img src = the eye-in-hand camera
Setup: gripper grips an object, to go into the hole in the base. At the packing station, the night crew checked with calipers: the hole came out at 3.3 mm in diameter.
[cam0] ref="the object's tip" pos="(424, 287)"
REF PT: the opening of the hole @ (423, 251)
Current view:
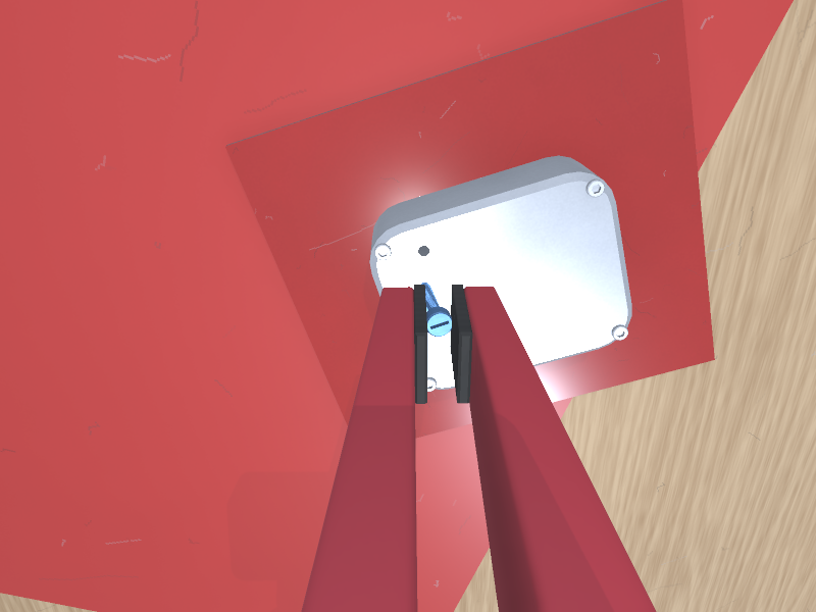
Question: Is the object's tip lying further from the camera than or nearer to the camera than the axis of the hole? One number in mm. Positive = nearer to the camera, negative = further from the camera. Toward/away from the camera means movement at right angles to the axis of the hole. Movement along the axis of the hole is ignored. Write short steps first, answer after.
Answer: Tip at (424, 287), hole at (423, 251)
Gap along the axis ≈ 30.2 mm
Pushed straight in, it lands at (419, 243)
Its miss has a component of 7.8 px nearer to the camera
Scale that way ≈ 3.38 px/mm
Offset = 7.8 / 3.38 = 2.3 mm
Answer: 2.3

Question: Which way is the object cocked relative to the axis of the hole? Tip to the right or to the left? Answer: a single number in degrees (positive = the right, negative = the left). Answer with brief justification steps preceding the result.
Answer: Tip at (424, 287)
10 mm back along its center line: (431, 306)
If it were straight, that would be at (426, 306)
The difference has a component of 5.3 px to the right
At about 4.62 px/mm, that's 5.3 / 4.62 = 1.1 mm
Its rear end leans asin(1.1 / 10) = 6° that way, so its tip points to the left
Answer: -6
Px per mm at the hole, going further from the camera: 3.4
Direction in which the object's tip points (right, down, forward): [-0.14, -0.42, 0.90]
